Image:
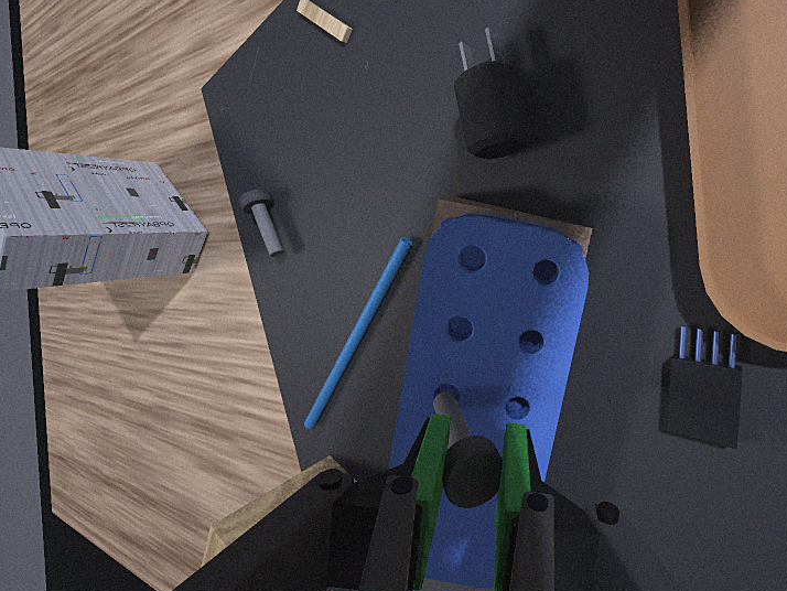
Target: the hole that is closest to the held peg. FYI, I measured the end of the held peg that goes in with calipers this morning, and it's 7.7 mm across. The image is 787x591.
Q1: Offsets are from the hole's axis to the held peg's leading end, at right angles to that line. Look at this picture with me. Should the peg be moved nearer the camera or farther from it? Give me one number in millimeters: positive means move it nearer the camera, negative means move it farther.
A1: +1.3 mm
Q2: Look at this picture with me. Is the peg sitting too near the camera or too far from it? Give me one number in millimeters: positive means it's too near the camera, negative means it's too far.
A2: -1.3 mm
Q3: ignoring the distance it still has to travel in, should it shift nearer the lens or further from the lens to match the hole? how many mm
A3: nearer the lens, 1.3 mm
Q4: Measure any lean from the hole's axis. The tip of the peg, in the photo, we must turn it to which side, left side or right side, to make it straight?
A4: right
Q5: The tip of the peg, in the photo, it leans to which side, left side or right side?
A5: left
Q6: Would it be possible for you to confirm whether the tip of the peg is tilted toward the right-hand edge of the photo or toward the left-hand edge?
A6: It is tilted toward the left-hand edge.
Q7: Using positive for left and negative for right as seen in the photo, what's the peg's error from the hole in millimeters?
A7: +0.9 mm
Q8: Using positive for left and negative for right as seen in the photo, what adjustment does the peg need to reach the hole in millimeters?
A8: -0.9 mm
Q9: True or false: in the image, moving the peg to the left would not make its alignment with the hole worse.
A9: False
